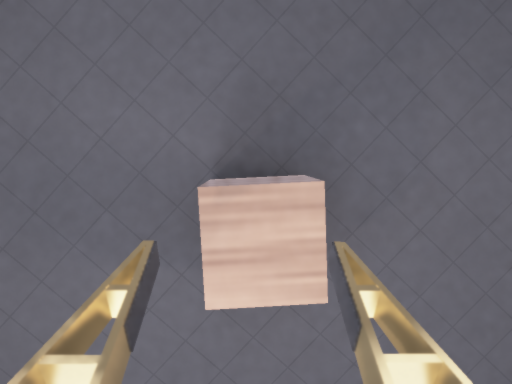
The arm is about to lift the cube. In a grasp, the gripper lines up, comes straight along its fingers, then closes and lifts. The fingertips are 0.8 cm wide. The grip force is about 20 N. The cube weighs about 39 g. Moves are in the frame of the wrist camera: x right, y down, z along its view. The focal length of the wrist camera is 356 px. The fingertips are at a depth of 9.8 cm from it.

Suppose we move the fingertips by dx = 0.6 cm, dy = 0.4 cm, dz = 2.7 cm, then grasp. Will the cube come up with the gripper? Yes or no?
Yes

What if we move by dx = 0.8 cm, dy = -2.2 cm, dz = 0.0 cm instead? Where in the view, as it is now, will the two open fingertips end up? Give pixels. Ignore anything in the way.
(186, 172) and (357, 174)

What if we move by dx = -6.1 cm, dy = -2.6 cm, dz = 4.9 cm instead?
(40, 170) and (156, 171)

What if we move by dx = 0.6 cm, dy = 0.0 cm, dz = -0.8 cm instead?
(172, 257) and (357, 258)

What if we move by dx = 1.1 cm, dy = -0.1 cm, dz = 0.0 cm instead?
(200, 247) and (370, 248)

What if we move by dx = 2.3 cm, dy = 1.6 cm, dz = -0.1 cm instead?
(242, 312) and (414, 312)

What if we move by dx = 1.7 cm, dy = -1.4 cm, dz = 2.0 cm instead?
(225, 200) and (367, 201)
